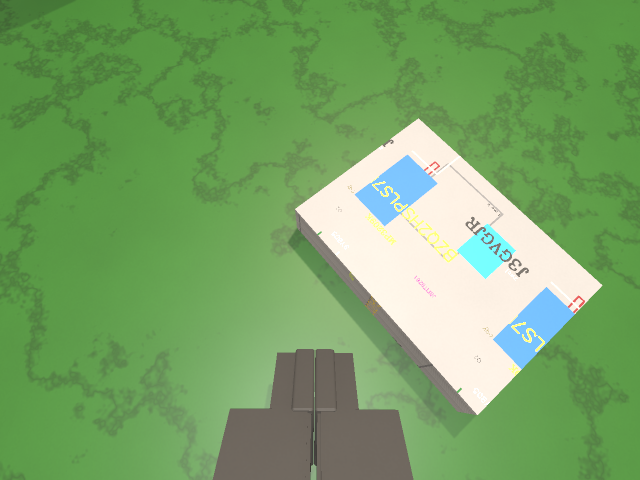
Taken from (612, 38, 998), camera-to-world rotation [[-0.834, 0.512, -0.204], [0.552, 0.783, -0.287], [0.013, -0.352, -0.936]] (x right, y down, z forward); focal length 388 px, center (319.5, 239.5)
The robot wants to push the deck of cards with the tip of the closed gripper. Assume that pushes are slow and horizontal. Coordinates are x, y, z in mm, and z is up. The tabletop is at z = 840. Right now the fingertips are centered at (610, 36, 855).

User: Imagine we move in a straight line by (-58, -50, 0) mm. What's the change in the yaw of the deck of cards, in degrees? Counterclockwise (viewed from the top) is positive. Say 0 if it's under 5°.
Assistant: -27
